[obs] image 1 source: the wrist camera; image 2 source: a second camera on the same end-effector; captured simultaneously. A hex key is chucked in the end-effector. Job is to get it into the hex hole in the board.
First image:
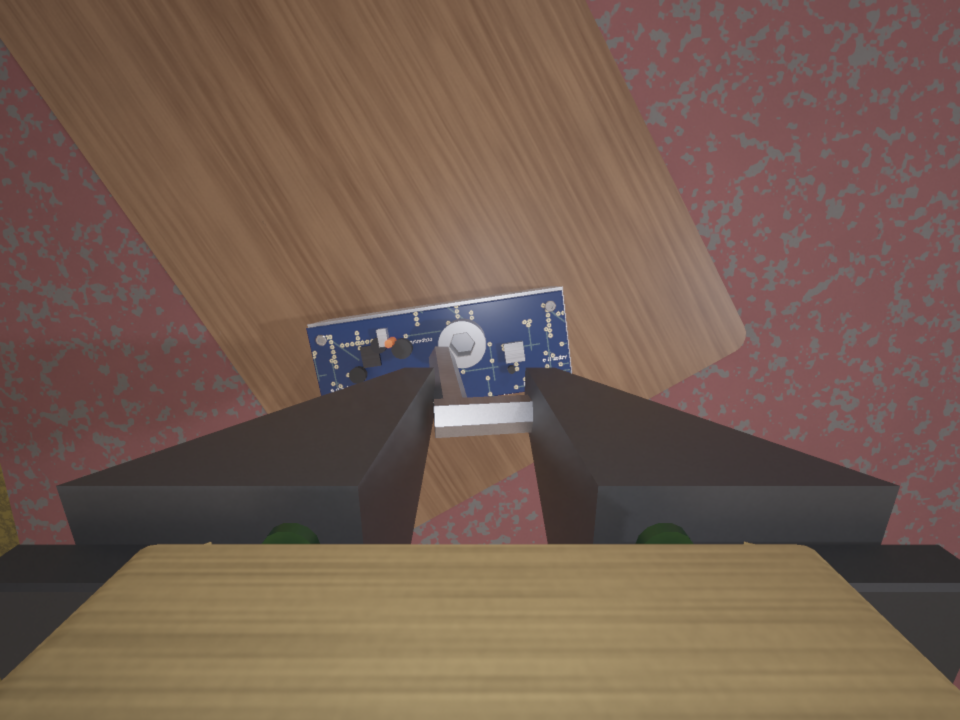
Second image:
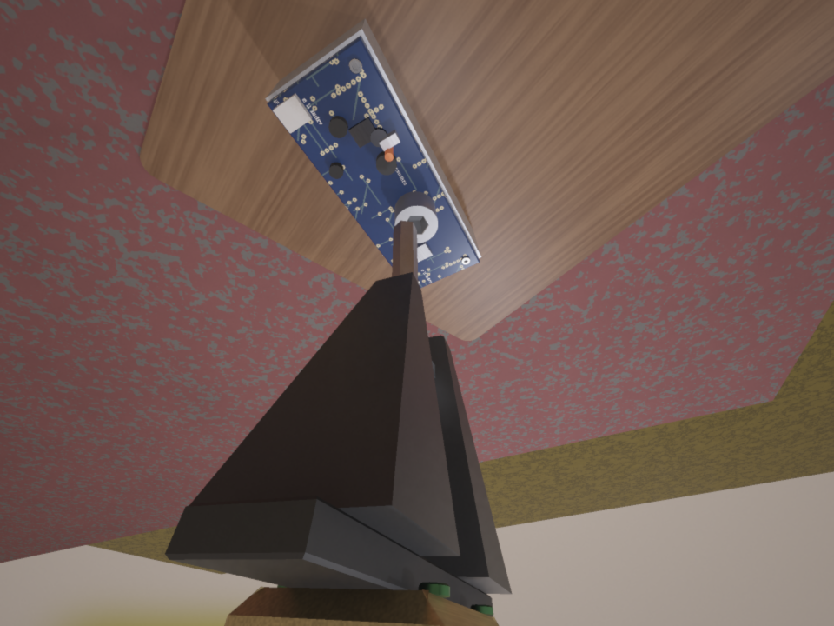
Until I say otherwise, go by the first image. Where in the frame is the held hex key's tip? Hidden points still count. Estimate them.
(441, 356)

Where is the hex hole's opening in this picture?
(462, 345)

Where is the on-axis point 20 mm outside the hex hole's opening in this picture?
(459, 354)

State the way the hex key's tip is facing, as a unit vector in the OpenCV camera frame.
[-0.14, -0.27, 0.95]

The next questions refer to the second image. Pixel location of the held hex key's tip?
(405, 228)

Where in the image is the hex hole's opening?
(416, 225)

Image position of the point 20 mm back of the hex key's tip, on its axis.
(405, 268)

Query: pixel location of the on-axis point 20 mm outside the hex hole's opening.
(419, 254)

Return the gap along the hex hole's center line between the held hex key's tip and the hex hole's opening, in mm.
10 mm

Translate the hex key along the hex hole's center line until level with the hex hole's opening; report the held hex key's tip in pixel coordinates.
(404, 213)

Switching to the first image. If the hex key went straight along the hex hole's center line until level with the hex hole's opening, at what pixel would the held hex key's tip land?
(444, 352)

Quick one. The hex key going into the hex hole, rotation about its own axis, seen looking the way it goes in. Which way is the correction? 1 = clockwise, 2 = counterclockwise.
2

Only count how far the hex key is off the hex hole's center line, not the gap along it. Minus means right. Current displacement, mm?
7 mm

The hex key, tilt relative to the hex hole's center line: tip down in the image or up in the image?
up

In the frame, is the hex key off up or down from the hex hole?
down
